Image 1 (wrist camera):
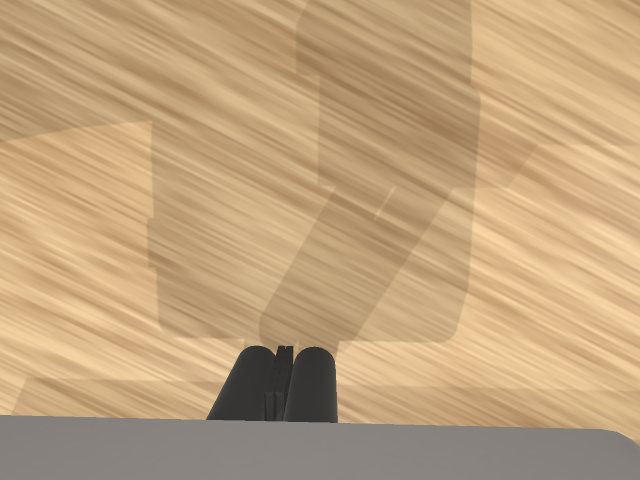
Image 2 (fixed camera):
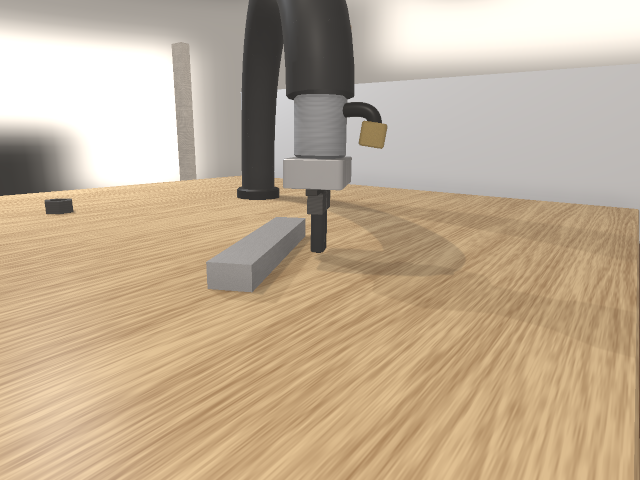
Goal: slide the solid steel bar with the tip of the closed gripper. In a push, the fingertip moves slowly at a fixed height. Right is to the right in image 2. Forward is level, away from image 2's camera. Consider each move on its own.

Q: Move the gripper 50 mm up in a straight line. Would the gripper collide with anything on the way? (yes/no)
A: no

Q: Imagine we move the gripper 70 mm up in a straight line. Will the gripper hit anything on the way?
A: No.

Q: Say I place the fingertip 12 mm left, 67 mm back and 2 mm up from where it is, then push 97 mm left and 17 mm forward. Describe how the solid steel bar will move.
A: It slides, and turns clockwise by about 35° (seen from above).

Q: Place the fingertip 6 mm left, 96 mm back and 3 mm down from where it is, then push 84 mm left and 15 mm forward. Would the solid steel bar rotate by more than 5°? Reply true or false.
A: true

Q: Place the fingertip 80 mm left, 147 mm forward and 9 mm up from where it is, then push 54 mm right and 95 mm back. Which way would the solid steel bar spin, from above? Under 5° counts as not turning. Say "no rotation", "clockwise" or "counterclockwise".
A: clockwise

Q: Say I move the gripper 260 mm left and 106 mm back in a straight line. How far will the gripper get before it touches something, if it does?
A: About 33 mm

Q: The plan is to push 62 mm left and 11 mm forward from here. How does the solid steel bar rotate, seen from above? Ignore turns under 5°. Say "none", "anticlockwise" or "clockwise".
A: anticlockwise

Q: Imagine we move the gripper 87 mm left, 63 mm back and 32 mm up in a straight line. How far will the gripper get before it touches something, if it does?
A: About 42 mm

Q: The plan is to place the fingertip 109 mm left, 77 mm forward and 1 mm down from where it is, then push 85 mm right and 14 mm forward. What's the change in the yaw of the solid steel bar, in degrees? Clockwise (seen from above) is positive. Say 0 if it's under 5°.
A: 17
